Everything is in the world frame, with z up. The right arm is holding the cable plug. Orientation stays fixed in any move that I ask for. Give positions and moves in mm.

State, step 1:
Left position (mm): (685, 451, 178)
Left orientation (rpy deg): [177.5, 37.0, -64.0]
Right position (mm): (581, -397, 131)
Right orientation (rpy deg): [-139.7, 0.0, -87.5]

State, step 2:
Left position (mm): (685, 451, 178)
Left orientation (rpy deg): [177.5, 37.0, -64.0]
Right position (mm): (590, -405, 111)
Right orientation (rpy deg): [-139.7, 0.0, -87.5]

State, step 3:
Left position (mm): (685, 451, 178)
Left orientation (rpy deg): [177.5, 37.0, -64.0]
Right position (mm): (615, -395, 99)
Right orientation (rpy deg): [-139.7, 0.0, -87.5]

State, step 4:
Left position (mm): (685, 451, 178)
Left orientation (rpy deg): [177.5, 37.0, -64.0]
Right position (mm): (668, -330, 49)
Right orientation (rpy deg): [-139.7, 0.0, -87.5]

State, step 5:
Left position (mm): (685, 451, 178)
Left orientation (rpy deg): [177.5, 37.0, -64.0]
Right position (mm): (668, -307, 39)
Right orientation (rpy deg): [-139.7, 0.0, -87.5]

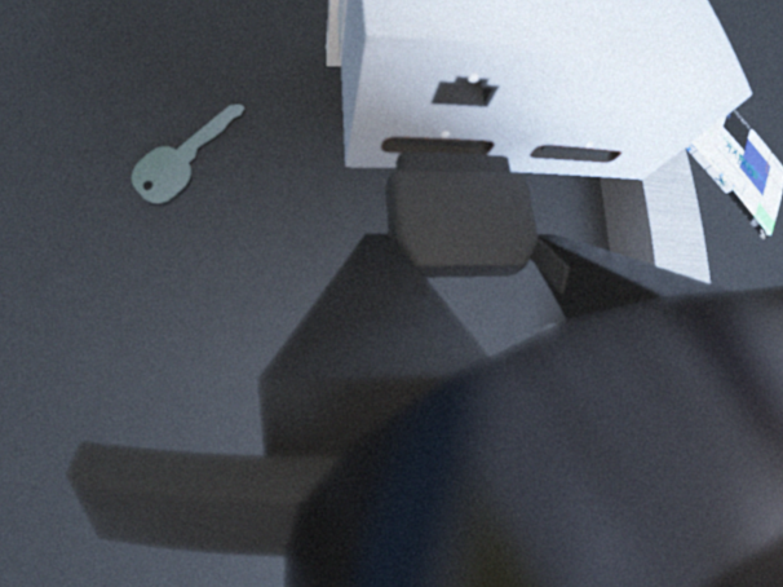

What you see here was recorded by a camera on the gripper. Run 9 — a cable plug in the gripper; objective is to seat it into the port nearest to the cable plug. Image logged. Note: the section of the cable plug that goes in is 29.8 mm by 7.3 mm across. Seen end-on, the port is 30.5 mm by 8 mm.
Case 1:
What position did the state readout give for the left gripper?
(685, 451, 178)
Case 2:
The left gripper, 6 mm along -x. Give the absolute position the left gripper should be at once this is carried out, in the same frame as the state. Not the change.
(679, 451, 178)
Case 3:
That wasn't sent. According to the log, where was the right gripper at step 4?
(668, -330, 49)
